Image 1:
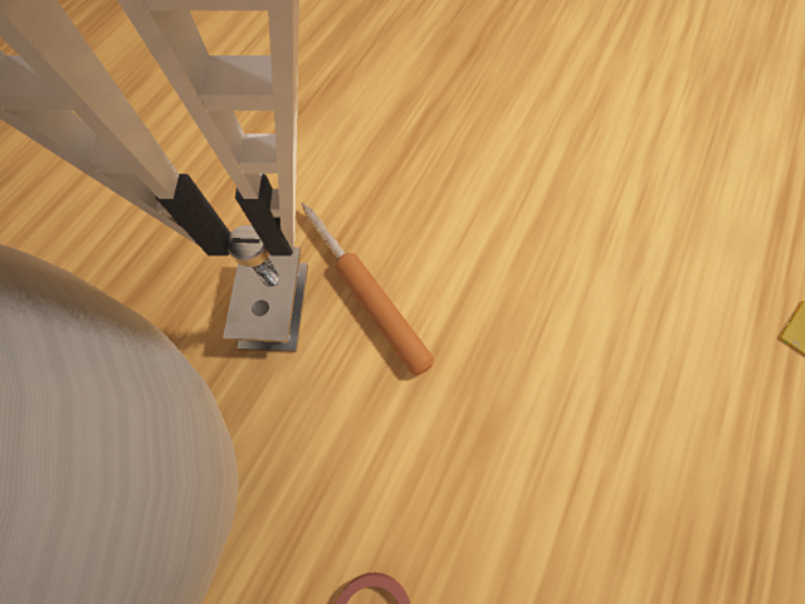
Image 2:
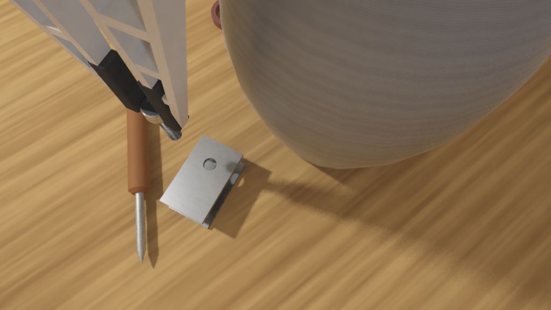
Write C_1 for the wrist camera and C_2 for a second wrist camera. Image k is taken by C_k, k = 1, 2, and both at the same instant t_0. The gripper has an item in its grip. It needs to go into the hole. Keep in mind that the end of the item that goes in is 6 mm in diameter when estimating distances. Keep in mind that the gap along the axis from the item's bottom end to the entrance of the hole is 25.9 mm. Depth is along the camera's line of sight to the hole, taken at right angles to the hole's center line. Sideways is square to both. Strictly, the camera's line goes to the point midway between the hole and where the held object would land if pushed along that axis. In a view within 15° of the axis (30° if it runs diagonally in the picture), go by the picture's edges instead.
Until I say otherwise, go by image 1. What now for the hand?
Move the item 11.8 mm left and 0.7 mm toward the bottom of the picture. Then slide it straight in.
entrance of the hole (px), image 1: [260, 308]
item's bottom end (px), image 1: [271, 279]
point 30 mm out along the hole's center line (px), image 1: [231, 276]
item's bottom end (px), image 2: [175, 135]
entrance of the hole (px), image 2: [209, 164]
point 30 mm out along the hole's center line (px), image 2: [197, 140]
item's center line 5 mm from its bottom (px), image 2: [172, 130]
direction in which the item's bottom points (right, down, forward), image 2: [0.01, 0.38, 0.92]
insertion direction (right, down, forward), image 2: [0.00, 0.37, 0.93]
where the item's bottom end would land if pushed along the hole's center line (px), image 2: [189, 156]
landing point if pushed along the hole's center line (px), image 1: [290, 306]
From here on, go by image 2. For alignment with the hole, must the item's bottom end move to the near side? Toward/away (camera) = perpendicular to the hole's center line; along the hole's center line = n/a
yes
